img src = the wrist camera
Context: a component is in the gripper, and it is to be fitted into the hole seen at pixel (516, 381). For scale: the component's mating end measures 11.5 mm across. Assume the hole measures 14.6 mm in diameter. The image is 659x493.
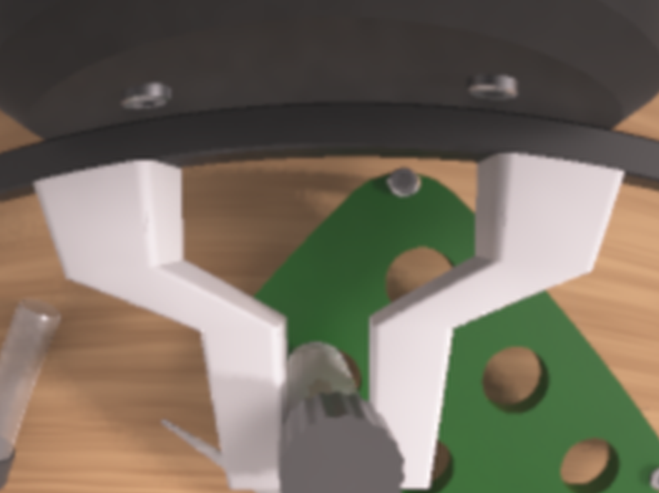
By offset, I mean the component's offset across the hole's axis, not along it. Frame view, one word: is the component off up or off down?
up
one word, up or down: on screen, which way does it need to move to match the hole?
down
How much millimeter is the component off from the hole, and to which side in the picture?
41.0 mm to the left
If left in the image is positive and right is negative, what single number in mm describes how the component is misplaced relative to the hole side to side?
+41.0 mm
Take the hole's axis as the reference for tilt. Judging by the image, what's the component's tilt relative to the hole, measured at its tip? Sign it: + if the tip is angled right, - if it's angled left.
-6.7°
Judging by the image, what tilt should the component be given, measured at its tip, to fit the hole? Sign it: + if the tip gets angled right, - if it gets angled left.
6.7°
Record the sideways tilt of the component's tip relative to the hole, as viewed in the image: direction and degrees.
Left, 6.7°
